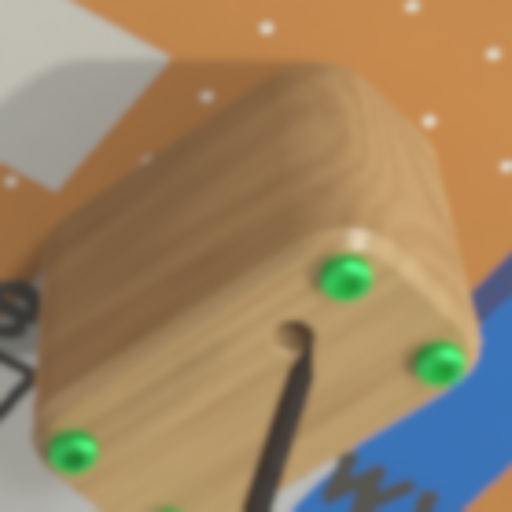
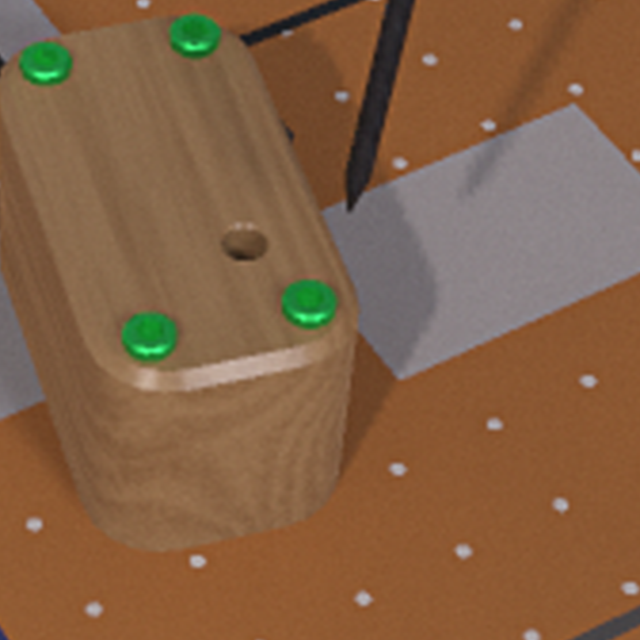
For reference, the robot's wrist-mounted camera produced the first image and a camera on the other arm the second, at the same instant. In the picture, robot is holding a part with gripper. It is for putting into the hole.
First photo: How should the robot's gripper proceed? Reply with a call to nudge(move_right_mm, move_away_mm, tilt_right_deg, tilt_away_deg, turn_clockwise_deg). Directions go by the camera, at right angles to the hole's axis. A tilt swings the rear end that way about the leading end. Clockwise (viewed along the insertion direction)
nudge(-1.8, 9.9, 21, 3, 0)
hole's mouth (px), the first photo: (292, 337)
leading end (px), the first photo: (311, 342)
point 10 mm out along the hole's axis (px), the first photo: (302, 425)
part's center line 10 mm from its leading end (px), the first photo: (282, 431)
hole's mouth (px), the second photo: (244, 242)
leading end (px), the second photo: (348, 212)
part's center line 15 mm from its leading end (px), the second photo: (385, 63)
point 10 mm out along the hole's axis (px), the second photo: (250, 168)
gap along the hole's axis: 9 mm
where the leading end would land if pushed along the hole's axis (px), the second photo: (340, 281)
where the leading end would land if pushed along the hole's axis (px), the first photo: (301, 262)

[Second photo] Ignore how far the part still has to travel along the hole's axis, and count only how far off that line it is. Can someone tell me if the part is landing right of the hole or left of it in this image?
It's landing right of it.

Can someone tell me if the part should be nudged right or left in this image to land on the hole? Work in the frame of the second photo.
It should be nudged left.
